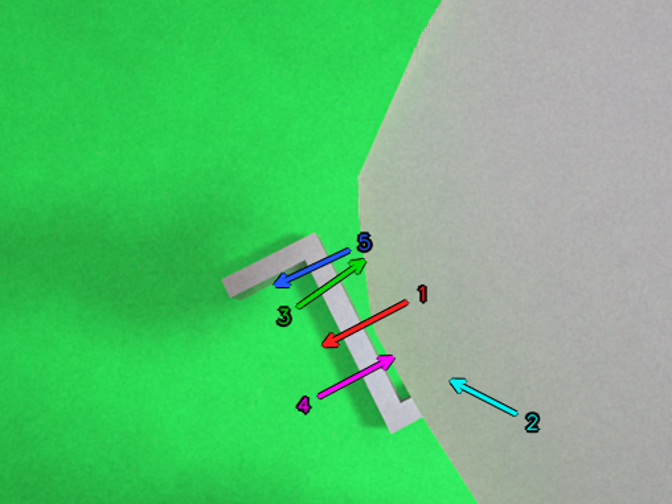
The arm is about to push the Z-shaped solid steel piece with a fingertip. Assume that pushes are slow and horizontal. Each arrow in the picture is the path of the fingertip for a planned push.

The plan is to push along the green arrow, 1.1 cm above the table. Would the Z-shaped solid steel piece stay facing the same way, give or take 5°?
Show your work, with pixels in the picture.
The push goes from (298, 306) to (362, 261).
In the picture, it goes mostly right.
The center of mass is at (353, 330).
The push's line passes above the center of mass.
Pushing right, above the center of mass, turns it clockwise.
Answer: No.
